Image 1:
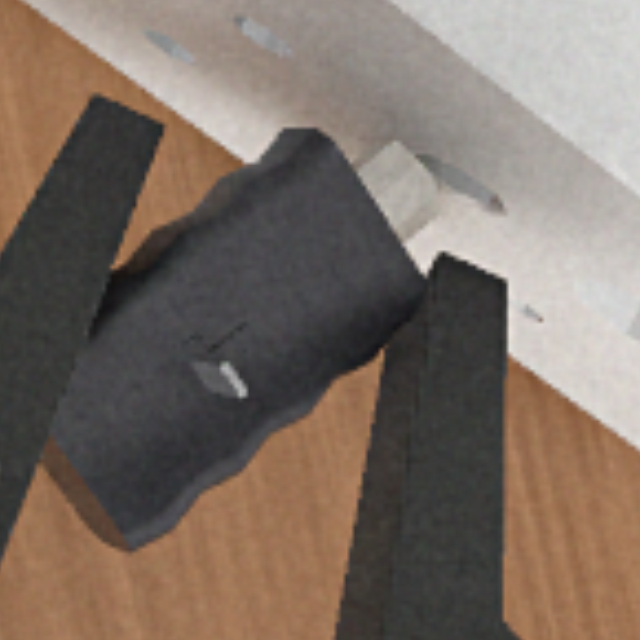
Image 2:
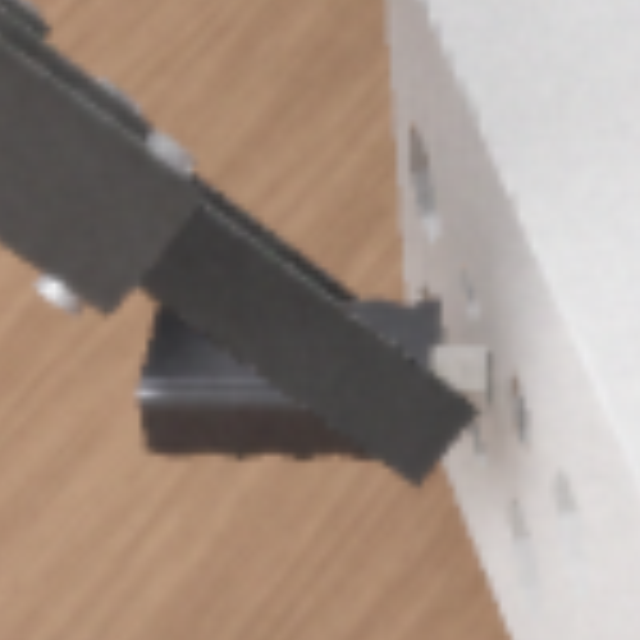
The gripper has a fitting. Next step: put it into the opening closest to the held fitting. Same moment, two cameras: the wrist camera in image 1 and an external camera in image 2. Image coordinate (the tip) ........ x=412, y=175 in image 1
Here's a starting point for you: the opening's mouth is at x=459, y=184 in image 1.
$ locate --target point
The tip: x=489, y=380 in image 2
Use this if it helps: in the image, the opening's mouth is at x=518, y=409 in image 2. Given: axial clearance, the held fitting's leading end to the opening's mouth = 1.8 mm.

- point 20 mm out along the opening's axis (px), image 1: x=313, y=423
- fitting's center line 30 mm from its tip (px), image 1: x=77, y=446
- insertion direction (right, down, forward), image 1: [0.48, -0.80, 0.36]
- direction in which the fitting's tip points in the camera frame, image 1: [0.69, -0.56, 0.46]
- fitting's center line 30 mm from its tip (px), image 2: x=172, y=376
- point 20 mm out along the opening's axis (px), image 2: x=308, y=451
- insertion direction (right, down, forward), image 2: [0.98, -0.20, 0.08]
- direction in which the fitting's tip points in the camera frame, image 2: [0.99, 0.03, -0.17]
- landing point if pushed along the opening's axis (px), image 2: x=507, y=377
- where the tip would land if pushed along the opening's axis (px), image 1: x=424, y=154

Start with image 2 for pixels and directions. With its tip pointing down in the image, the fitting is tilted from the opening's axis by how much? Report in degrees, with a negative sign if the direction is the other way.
12

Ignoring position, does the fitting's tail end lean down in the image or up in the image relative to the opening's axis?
up

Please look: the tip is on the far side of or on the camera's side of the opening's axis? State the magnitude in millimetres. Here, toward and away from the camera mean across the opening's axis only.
far side, 2.4 mm

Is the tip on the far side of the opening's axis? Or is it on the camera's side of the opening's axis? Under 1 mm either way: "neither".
far side

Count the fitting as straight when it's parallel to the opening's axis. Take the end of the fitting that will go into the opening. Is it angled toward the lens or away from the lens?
Toward the lens

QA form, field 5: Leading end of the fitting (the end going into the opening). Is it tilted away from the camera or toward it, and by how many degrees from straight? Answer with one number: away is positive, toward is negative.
-15°

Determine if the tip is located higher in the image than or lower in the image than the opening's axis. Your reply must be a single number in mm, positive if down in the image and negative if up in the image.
-3.2
